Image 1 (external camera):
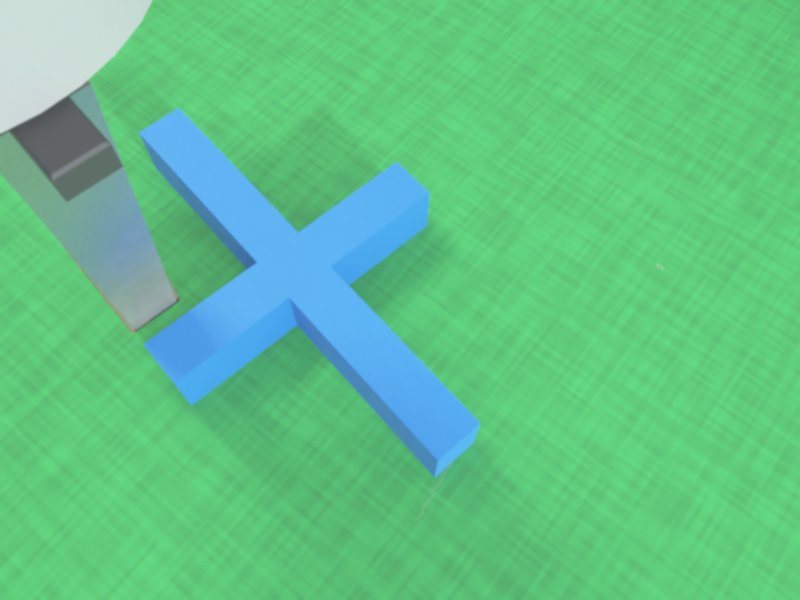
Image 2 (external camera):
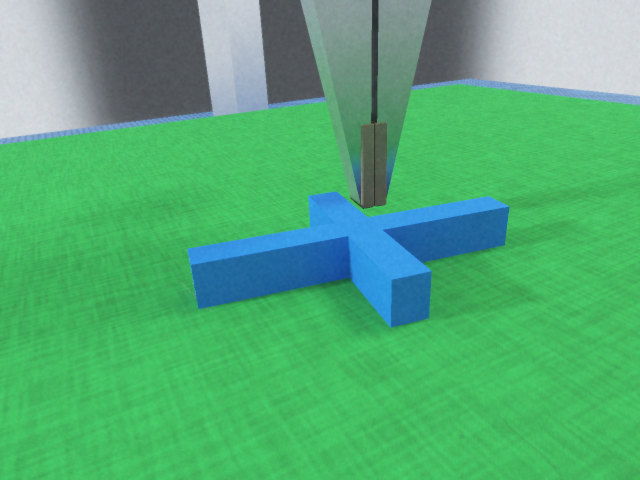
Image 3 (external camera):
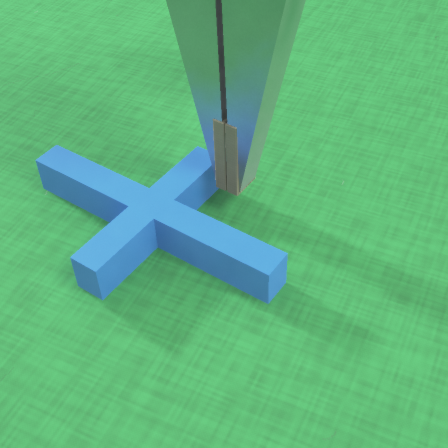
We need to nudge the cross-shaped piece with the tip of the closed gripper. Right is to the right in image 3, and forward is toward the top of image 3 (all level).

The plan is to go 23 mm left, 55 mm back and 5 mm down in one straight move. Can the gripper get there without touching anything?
No
